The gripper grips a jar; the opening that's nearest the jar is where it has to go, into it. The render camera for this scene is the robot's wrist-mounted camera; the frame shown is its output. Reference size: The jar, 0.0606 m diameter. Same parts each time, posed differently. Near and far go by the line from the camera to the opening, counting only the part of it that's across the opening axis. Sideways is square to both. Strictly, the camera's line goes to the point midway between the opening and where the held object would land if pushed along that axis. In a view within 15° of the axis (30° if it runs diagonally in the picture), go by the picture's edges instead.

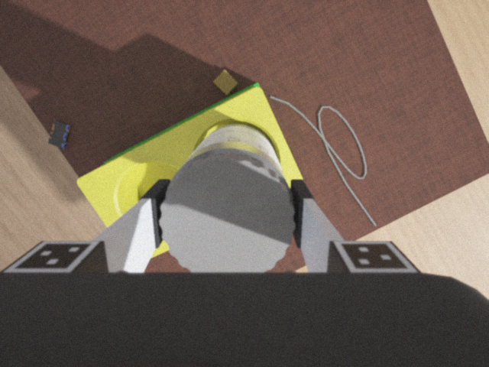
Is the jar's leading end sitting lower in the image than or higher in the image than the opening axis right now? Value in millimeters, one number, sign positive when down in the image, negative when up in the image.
0
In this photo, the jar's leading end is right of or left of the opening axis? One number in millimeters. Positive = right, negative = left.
0
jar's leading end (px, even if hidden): (236,163)
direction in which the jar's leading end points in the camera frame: [0.00, -0.30, 0.95]
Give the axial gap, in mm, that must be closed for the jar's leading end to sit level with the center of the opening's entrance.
Can't tell exactly from nearly end-on: about 0 to 18 mm. A look from the side would settle it.

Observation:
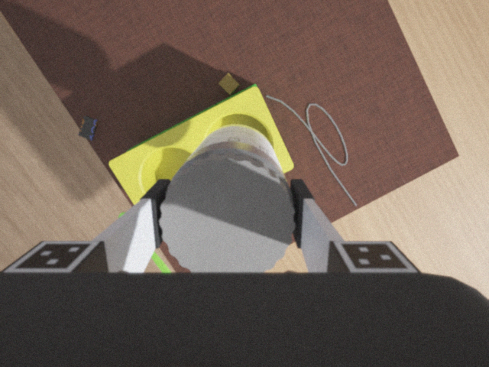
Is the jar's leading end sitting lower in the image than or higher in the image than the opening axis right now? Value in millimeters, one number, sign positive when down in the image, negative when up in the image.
1
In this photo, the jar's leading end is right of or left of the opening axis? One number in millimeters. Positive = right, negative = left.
0
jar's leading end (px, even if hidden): (236,163)
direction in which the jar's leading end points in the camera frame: [0.00, -0.30, 0.95]
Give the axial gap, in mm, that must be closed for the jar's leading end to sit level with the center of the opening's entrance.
Can't tell exactly from nearly end-on: about 52 to 83 mm. A look from the side would settle it.

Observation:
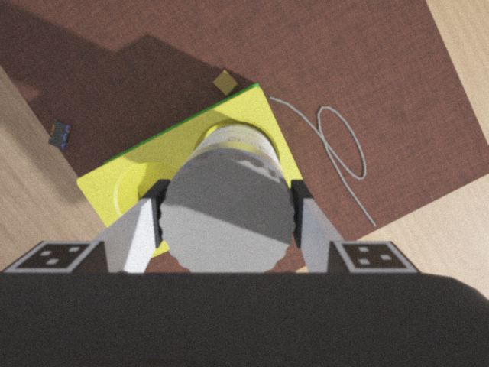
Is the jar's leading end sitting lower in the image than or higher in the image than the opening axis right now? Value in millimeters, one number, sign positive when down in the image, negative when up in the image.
0
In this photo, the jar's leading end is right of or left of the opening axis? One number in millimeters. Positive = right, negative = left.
0
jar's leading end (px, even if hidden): (236,163)
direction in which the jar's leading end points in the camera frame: [0.00, -0.30, 0.95]
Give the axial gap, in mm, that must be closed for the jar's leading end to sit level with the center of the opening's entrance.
Can't tell exactly from nearly end-on: about 0 to 18 mm. A look from the side would settle it.

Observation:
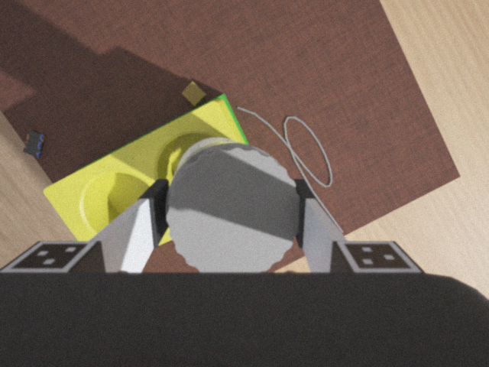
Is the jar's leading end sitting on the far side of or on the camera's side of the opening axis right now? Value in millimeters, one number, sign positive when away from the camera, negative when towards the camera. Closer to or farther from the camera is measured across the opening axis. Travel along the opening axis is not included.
-8
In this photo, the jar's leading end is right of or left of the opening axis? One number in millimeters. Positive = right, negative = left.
15
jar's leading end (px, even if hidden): (217,176)
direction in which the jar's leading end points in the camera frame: [-0.17, -0.18, 0.97]
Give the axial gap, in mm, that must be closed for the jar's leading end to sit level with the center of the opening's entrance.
Can't tell exactly at this size: about 1 to 27 mm. A closer look would settle it.

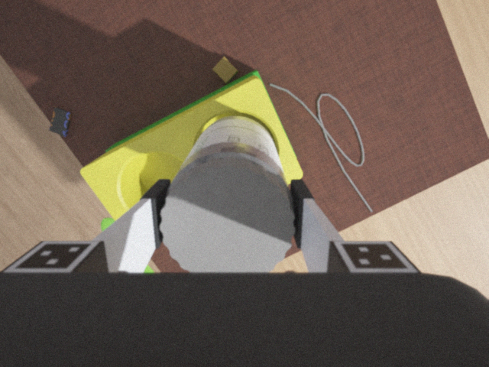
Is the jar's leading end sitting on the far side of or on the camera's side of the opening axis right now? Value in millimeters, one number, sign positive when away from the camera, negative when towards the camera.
-1
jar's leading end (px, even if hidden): (235,155)
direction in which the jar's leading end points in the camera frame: [0.00, -0.37, 0.93]
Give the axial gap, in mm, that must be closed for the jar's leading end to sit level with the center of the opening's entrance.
Can't tell exactly at this size: about 0 to 26 mm. A closer look would settle it.
